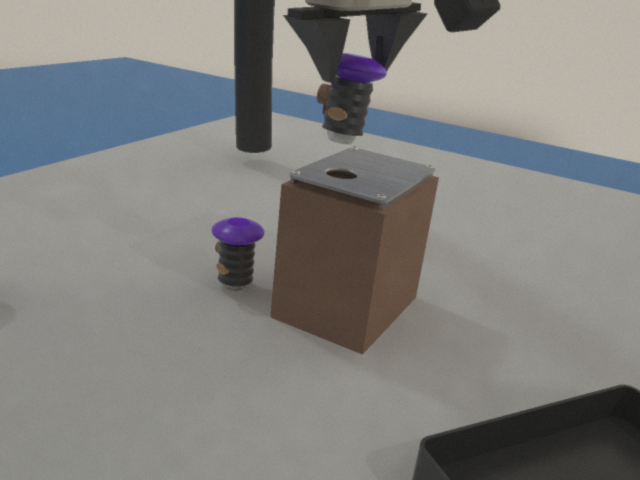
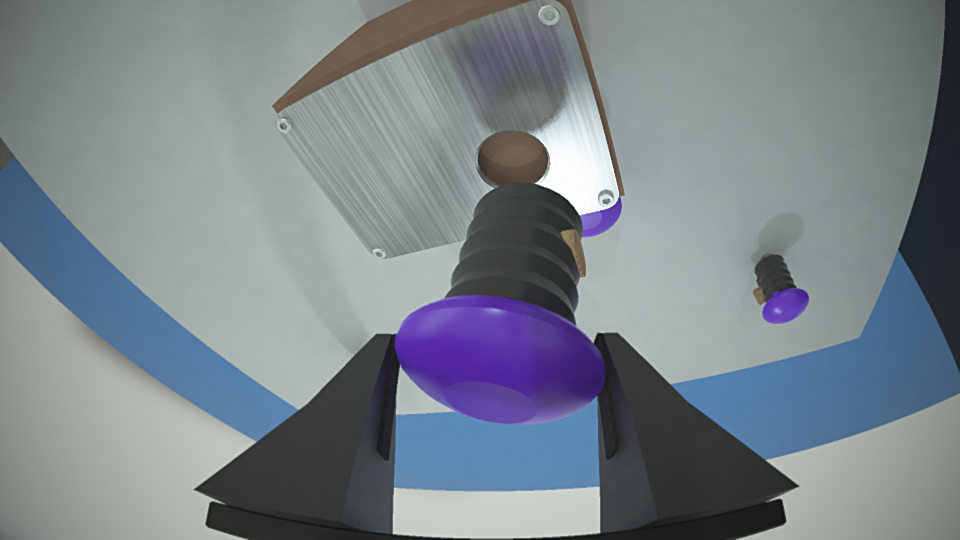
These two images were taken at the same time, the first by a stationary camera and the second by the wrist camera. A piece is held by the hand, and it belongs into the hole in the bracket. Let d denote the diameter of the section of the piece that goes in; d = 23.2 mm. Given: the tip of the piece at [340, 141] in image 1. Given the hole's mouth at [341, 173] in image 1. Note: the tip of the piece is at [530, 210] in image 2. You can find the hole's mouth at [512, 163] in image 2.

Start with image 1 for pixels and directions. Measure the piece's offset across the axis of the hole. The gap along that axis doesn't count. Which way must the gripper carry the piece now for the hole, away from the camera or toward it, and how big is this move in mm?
Away from the camera, 5.4 mm.

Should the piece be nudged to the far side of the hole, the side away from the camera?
Yes
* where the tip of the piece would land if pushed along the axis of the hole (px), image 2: [531, 161]
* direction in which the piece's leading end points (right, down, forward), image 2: [0.21, -0.72, 0.66]
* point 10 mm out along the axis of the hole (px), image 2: [511, 178]

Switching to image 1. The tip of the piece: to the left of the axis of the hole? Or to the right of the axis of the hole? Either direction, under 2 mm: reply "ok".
left

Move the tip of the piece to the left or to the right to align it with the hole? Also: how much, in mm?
right, 4.4 mm
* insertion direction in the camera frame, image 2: [0.10, -0.74, 0.66]

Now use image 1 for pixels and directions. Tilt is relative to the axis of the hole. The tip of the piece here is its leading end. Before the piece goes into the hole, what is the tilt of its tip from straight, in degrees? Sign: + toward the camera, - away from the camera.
+4°

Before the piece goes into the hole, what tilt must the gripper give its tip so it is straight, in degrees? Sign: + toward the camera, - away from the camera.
-4°
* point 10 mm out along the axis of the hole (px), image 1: [343, 161]

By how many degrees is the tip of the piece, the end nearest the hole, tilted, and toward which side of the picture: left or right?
5° to the left
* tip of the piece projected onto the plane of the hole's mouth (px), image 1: [336, 174]
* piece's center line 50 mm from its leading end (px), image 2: [503, 343]
